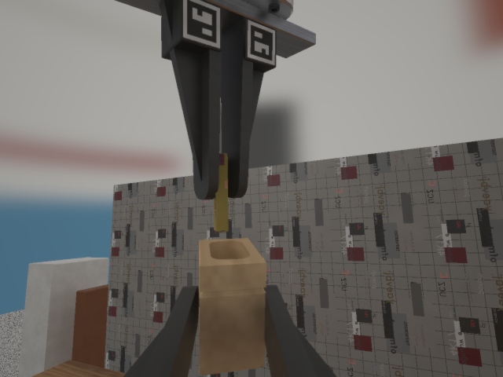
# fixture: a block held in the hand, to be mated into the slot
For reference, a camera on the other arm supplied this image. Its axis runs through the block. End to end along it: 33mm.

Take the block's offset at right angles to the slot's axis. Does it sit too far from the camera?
Yes.
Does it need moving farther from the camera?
No.
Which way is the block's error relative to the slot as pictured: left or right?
Left
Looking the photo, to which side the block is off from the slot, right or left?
Left
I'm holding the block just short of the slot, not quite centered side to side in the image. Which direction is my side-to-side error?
Leftward.
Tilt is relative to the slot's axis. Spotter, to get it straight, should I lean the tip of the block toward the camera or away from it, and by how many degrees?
Away from the camera, 9°
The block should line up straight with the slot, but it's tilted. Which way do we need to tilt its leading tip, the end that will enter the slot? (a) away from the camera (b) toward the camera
a
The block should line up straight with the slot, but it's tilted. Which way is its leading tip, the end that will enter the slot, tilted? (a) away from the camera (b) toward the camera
b
